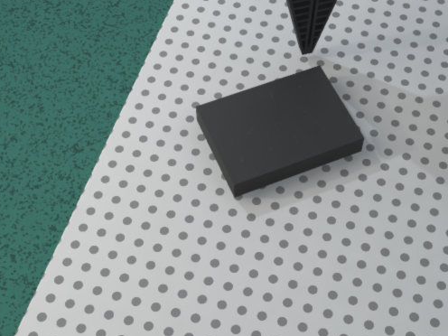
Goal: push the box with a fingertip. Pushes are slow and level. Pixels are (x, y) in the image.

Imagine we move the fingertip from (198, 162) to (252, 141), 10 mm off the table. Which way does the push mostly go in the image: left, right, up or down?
right

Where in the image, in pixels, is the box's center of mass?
(278, 128)

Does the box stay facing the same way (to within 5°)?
Yes
